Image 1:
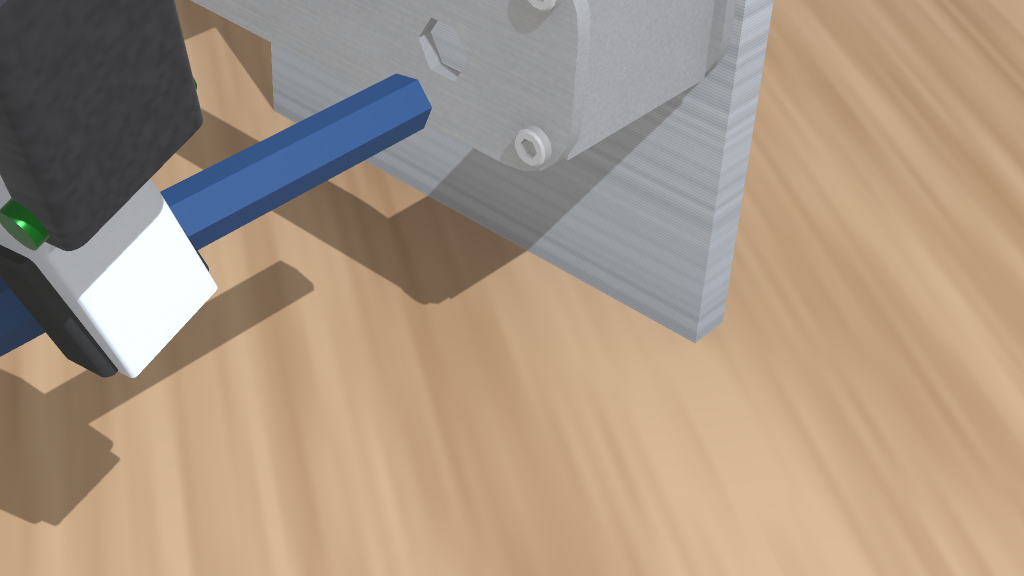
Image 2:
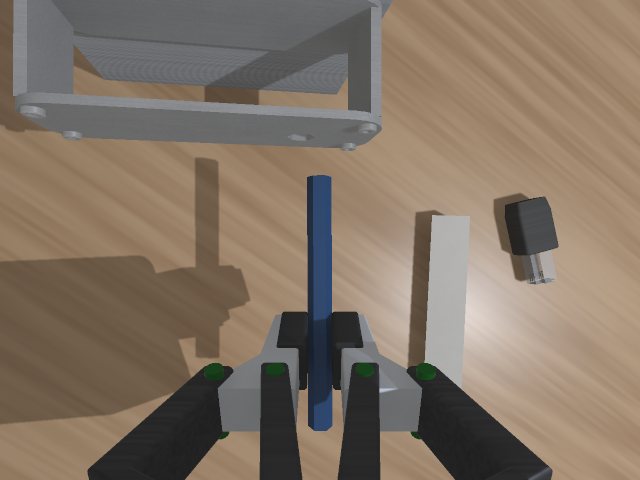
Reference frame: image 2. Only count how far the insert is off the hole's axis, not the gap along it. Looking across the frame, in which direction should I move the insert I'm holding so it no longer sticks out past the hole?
To the left.

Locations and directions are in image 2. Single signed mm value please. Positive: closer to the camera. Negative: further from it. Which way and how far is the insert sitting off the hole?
-1
